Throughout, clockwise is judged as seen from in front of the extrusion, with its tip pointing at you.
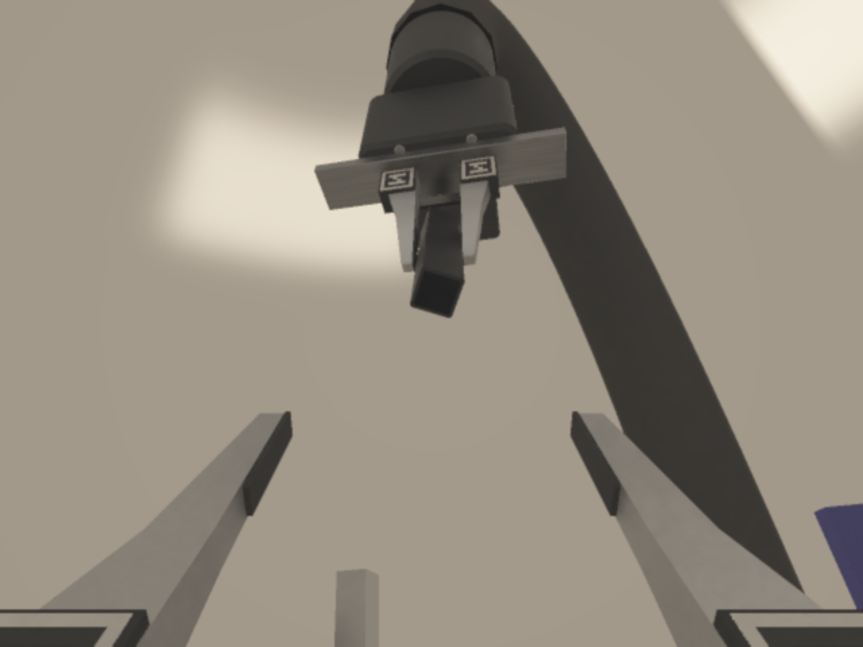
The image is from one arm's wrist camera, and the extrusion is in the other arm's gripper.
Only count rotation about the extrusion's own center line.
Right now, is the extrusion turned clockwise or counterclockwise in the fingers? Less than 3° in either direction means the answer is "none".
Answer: Clockwise
